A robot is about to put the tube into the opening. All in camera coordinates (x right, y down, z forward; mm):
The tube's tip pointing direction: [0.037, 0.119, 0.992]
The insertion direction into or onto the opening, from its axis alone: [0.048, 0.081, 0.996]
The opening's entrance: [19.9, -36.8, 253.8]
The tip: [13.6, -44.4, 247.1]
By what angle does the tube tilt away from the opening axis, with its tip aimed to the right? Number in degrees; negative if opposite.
-1
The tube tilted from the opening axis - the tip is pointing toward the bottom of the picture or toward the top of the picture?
down
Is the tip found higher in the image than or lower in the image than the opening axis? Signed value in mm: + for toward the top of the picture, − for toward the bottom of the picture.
7
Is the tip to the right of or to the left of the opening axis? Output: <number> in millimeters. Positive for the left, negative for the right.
6
